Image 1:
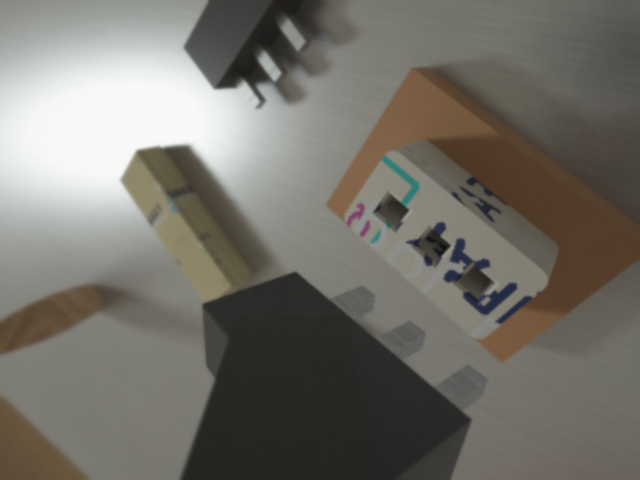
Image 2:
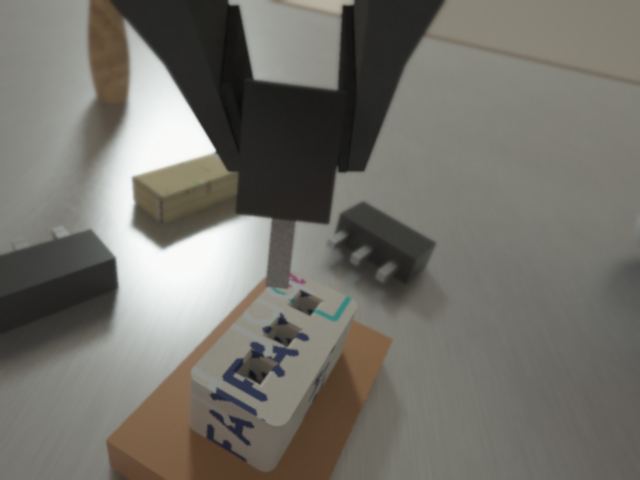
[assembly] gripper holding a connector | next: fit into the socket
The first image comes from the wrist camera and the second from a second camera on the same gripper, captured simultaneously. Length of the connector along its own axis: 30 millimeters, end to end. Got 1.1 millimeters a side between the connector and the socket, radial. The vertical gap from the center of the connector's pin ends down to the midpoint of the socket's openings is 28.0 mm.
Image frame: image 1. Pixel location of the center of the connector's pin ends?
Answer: (415, 334)

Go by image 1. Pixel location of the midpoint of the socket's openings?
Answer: (432, 246)

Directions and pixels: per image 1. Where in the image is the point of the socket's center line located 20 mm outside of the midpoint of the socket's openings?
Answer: (396, 281)

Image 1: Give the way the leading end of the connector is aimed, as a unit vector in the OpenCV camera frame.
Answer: [0.79, -0.25, 0.56]

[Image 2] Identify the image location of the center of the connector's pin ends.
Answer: (281, 259)

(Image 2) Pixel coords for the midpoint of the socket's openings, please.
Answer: (283, 332)

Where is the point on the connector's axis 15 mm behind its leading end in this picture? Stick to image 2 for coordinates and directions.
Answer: (290, 178)

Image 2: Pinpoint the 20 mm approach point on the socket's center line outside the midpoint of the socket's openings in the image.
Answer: (296, 268)

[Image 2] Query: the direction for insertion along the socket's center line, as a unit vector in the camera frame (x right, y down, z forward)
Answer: [-0.19, 0.79, 0.58]

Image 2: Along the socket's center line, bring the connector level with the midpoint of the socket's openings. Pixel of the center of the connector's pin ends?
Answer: (263, 356)

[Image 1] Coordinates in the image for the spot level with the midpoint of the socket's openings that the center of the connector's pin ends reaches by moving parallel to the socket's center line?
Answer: (462, 273)

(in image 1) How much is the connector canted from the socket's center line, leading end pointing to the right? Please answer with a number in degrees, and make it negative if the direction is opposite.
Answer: 20

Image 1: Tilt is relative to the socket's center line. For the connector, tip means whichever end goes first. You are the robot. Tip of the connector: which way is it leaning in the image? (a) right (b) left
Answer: a

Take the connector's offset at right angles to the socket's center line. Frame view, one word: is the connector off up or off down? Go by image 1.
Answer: down

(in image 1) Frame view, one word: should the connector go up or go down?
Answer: up

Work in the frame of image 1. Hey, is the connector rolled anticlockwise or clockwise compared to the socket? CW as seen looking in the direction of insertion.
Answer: anticlockwise

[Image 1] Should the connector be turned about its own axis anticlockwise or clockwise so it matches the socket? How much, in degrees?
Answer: 24° clockwise

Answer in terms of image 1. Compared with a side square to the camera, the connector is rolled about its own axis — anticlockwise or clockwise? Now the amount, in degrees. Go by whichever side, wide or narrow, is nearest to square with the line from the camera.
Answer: 34° anticlockwise

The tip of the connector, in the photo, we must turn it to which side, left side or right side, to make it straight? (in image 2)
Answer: left

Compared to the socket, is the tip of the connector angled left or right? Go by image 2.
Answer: Right.
